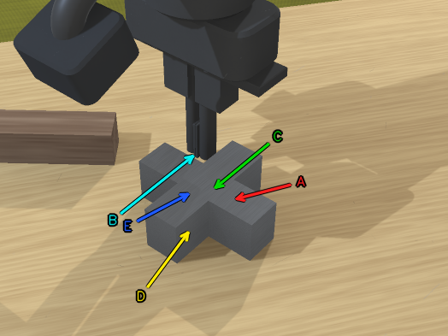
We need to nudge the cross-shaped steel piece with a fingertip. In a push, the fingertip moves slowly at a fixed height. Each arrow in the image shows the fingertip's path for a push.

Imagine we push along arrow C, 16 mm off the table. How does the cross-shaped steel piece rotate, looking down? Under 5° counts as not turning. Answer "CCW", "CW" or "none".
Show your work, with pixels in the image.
The push goes from (268, 144) to (215, 187).
In the image, it goes mostly left.
The center of mass is at (205, 199).
The push's line passes through the center of mass.
Pushing left, through the center of mass, slides it with almost no turn.
Answer: none
